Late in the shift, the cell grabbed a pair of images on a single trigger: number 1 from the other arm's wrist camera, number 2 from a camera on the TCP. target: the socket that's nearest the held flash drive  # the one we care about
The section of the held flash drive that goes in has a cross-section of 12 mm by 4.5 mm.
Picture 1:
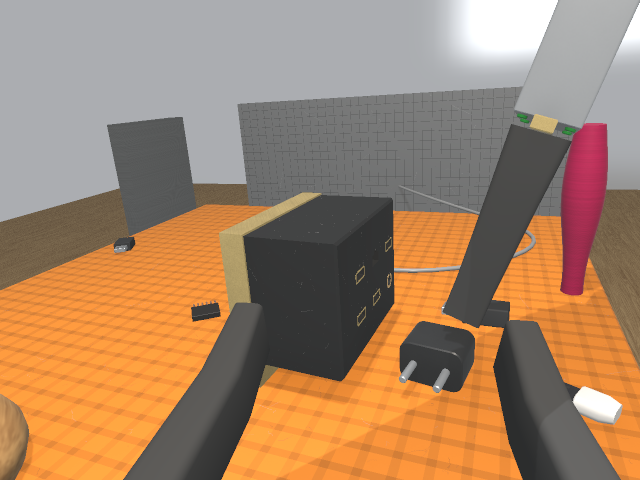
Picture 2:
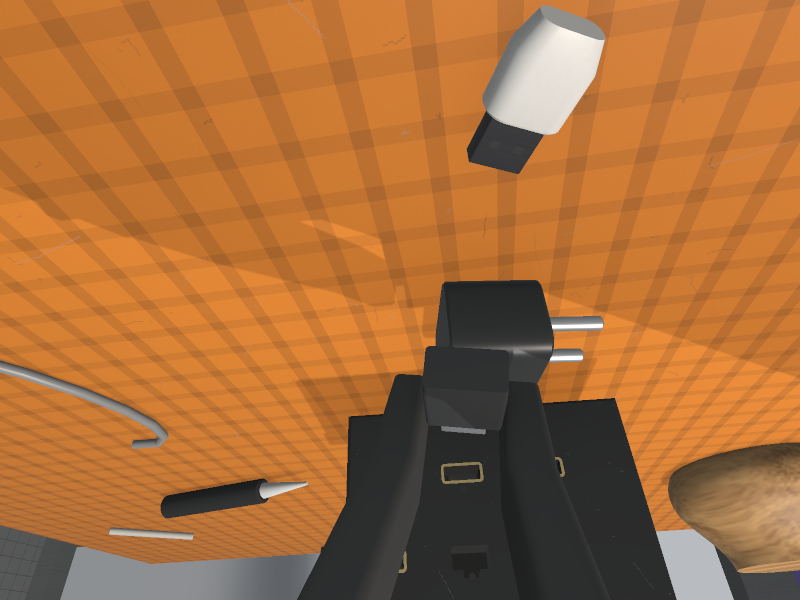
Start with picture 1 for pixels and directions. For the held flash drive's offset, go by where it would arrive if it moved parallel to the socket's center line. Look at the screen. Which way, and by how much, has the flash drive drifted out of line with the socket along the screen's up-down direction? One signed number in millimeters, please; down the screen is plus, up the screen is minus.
+0.9 mm
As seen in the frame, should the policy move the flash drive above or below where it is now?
Above
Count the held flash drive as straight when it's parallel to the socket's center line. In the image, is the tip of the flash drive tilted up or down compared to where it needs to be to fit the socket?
down
